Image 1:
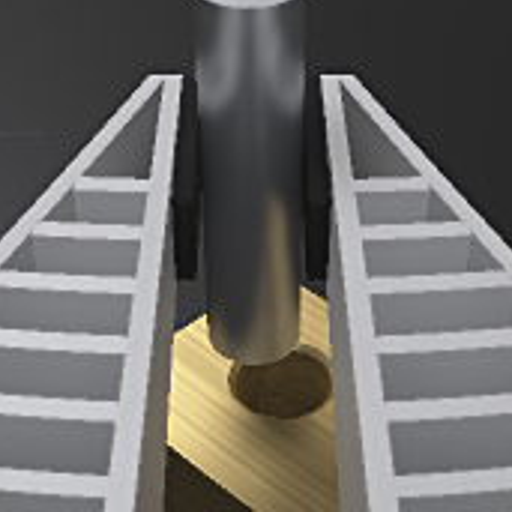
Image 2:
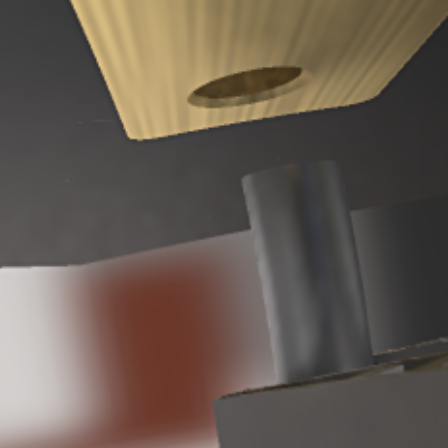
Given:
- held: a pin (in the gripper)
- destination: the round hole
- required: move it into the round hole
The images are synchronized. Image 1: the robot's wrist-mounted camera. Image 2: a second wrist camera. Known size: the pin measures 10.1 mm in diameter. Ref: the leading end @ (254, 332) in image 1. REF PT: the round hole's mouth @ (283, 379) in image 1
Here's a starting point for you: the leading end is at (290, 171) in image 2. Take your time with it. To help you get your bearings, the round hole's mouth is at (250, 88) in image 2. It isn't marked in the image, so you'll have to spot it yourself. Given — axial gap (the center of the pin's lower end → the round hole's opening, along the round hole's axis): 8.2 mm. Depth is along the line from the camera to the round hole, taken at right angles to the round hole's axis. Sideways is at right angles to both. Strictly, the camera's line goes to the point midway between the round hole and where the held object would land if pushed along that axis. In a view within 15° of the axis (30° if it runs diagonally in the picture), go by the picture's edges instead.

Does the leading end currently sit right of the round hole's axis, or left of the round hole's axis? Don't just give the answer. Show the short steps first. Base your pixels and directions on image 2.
Leading end at (290, 171), round hole at (250, 88)
Gap along the axis ≈ 8.2 mm
Pushed straight in, it lands at (270, 91)
Its miss has a component of 18.9 px right
Scale that way ≈ 10.02 px/mm
Offset = 18.9 / 10.02 = 1.9 mm
Answer: Right

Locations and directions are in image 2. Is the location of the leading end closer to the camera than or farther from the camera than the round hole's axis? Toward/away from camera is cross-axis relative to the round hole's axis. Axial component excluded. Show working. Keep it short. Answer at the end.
Image 2: leading end at (290, 171), round hole at (250, 88)
Image 1: leading end at (254, 332), round hole at (283, 379)
Let g be the gap along the axis, d the offset away from image 2's camera, and s the offset to the right in image 2
s ≈ 1.9 mm
In image 2 it looks 8.7 mm out along the axis: 0.97 g + 0.25 d = 8.7
In image 1 it looks -3.3 mm across the axis (right is positive): -0.84 d - 0.55 s = -3.3
Solving: g = 8.3 mm, d = 2.7 mm
Answer: Farther
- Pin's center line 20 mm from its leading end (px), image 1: (252, 198)
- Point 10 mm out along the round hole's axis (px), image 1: (285, 322)
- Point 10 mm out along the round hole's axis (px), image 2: (274, 188)
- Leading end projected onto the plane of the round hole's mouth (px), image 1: (253, 378)
